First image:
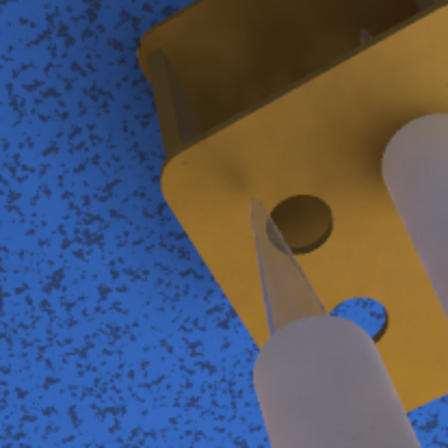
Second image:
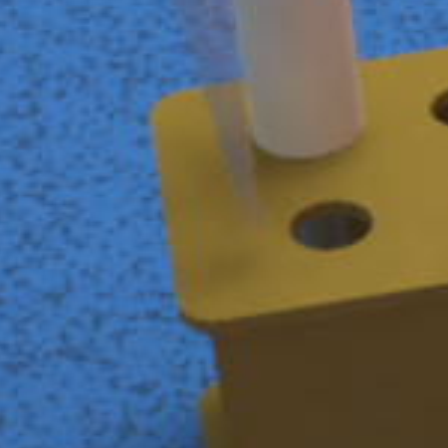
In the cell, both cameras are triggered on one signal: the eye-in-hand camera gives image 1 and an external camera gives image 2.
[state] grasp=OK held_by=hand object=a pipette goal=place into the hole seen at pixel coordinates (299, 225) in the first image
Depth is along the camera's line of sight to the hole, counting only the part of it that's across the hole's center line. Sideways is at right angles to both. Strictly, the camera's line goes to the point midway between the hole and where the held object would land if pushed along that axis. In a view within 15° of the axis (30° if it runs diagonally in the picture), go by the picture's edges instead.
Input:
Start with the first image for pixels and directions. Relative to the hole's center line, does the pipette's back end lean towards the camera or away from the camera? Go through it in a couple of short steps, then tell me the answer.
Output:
If it were straight, the pipette would be seen about 29° from end-on
It's seen about 25° from end-on
Its back end leans 29 - 25 = 4° towards the camera, so its tip points away from the camera
So: towards

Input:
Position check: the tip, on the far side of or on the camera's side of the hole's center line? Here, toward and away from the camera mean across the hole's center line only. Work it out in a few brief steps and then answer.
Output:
The first image: tip at [254, 201], hole at [299, 225]
The second image: tip at [254, 227], hole at [331, 225]
Let g be the gap along the axis, d the offset away from the first image's camera, and s the offset to the right in the first image
s ≈ -5.4 mm
In the first image it looks -5.6 mm out along the axis: 0.51 g + 0.86 d + 0.02 s = -5.6
In the second image it looks 0.9 mm out along the axis: 0.82 g - 0.07 d + 0.57 s = 0.9
Solving: g = 4.1 mm, d = -8.8 mm
So: camera's side

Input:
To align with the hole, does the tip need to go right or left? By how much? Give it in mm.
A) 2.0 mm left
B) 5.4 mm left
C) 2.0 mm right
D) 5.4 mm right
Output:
D

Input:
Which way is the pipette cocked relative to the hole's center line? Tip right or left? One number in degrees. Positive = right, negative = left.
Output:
-2
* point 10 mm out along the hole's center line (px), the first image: [310, 257]
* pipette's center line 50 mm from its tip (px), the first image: [315, 368]
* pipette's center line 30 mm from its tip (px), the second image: [205, 17]
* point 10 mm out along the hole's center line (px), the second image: [322, 158]
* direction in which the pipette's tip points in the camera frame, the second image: [0.20, 0.89, 0.41]
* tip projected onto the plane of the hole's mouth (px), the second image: [258, 254]
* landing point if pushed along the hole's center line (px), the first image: [250, 188]
